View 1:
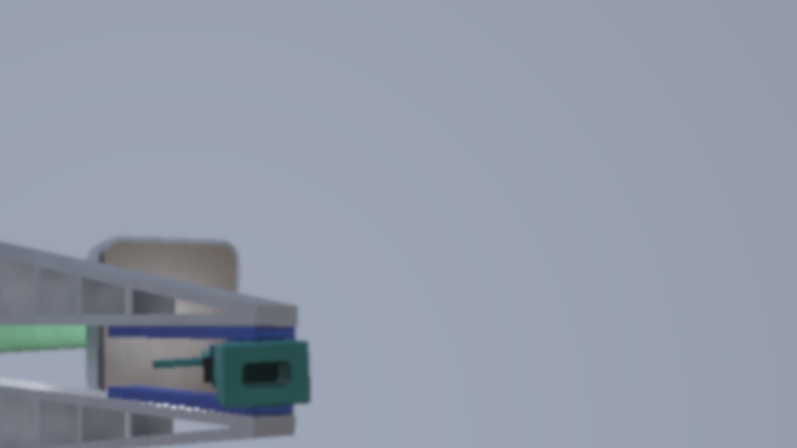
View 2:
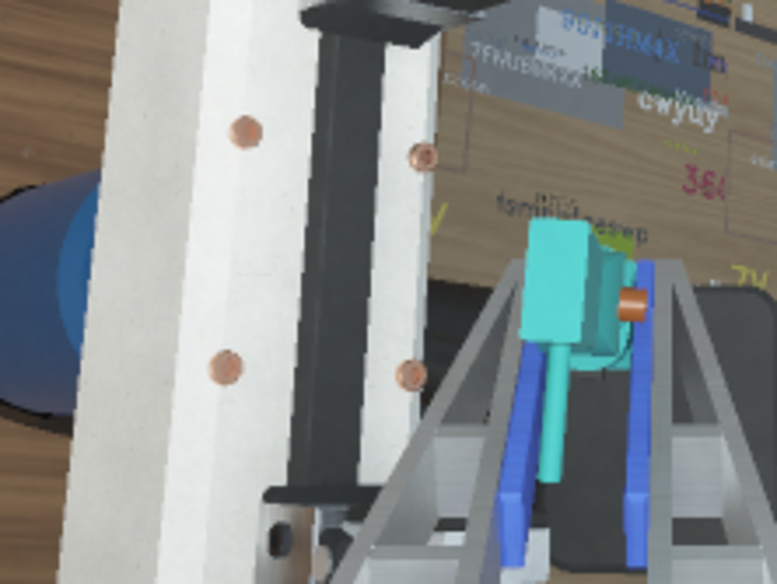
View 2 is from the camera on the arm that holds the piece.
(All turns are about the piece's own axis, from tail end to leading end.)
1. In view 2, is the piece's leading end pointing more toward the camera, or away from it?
away

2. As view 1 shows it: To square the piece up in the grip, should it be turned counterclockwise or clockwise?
clockwise

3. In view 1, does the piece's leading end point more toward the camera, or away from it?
toward
